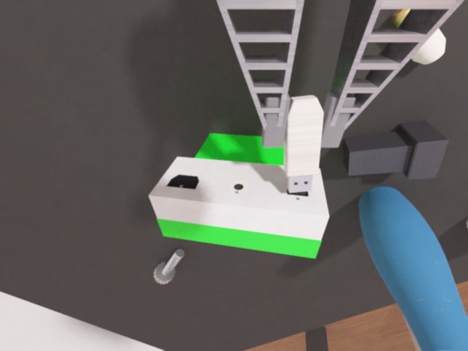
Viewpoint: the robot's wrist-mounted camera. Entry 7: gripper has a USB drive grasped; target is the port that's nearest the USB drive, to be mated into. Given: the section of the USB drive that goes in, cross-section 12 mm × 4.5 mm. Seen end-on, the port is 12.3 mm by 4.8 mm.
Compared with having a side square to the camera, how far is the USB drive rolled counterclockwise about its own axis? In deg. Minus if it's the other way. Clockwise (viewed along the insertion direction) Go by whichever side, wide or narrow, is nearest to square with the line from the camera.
15
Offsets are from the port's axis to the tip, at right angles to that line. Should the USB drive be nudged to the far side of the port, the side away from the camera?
Yes
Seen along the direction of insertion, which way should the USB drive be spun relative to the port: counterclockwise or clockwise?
It should be spun clockwise.
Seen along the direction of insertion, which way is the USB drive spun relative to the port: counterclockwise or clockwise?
It's spun counterclockwise.
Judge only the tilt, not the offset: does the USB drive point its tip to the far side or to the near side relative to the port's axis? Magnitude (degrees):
5° to the near side
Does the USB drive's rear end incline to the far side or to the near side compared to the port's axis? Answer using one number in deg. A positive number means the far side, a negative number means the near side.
5
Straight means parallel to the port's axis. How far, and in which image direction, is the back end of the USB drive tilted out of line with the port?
7° to the left
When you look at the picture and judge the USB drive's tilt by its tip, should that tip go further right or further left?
The tip should go further left.
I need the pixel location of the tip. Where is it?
(299, 189)
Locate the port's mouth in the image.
(297, 192)
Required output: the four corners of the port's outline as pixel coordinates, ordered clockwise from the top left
(286, 189), (308, 191), (308, 196), (286, 194)
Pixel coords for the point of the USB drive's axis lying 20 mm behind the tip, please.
(300, 156)
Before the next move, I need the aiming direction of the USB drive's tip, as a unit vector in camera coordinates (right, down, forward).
[0.11, 0.85, 0.51]
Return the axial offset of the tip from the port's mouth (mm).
6.6
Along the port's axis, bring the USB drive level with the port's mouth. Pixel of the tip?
(297, 198)
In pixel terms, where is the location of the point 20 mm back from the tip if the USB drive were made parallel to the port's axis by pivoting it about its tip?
(305, 159)
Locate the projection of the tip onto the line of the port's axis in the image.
(299, 184)
